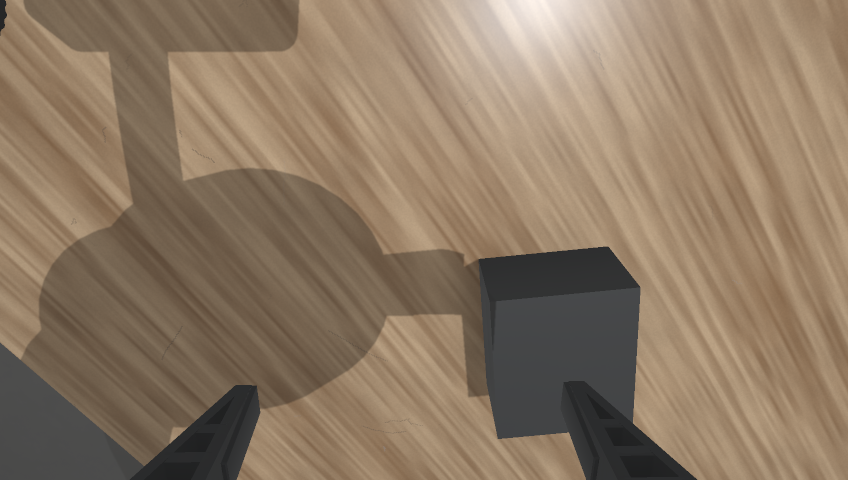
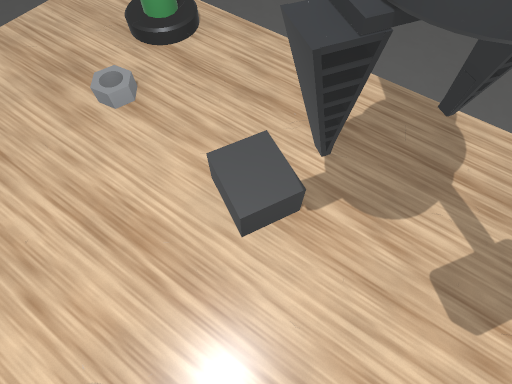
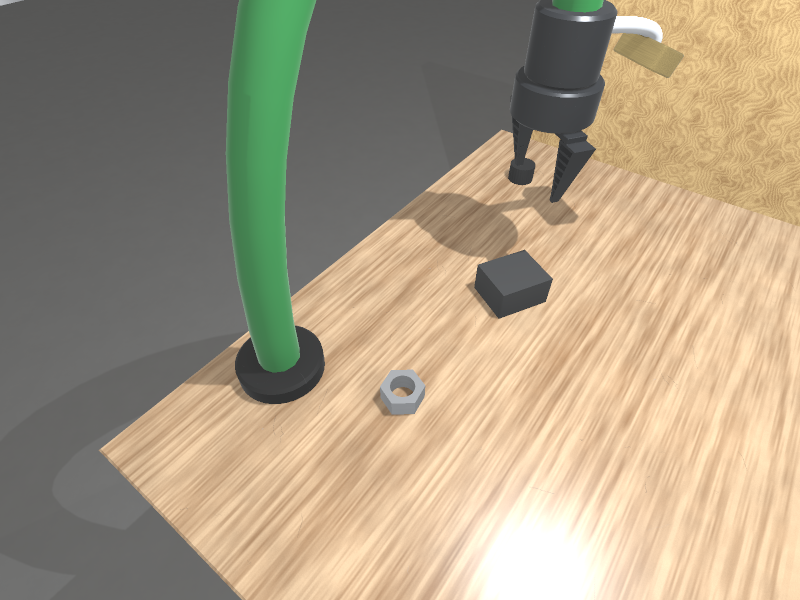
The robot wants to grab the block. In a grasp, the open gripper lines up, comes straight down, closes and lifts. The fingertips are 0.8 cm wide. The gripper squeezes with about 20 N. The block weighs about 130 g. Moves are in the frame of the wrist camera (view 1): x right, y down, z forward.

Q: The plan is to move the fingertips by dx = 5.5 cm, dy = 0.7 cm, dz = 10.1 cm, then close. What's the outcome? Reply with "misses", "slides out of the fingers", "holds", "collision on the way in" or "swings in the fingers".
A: holds

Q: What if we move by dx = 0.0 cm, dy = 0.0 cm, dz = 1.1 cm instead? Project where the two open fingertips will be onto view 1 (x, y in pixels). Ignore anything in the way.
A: (271, 387) and (551, 383)
